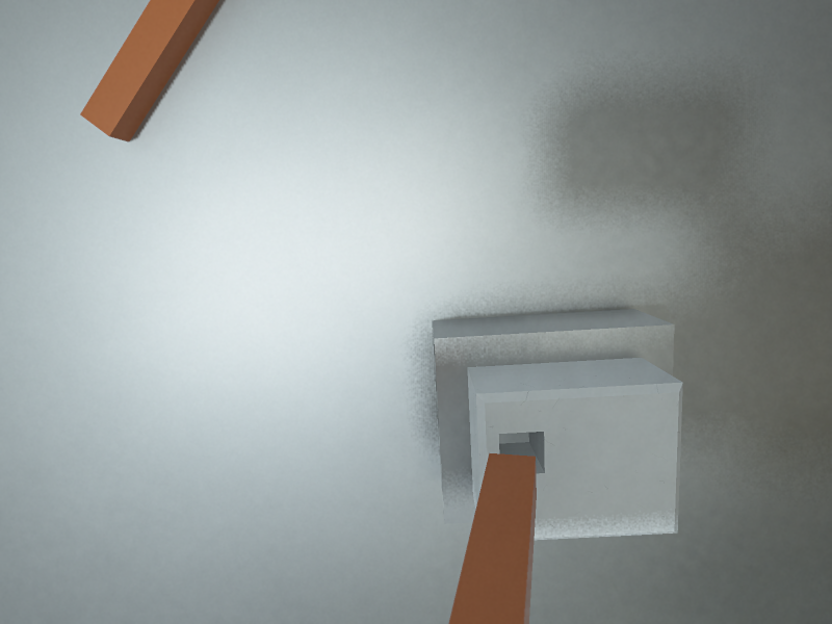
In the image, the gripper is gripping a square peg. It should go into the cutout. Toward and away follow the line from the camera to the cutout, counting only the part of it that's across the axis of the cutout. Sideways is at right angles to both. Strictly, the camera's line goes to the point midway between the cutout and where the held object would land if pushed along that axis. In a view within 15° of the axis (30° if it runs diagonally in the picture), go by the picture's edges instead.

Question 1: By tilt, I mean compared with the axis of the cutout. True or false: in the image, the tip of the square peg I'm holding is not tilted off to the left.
True

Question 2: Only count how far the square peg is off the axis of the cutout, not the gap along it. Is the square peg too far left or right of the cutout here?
left
